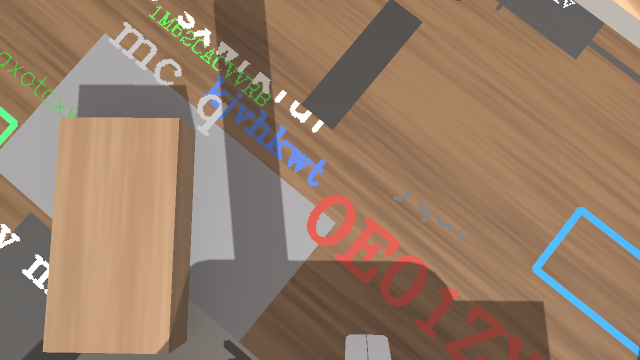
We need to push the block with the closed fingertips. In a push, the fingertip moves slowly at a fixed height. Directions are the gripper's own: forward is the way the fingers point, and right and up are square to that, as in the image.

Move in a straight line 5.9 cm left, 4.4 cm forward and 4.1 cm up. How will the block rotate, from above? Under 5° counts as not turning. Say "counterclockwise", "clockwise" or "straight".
counterclockwise
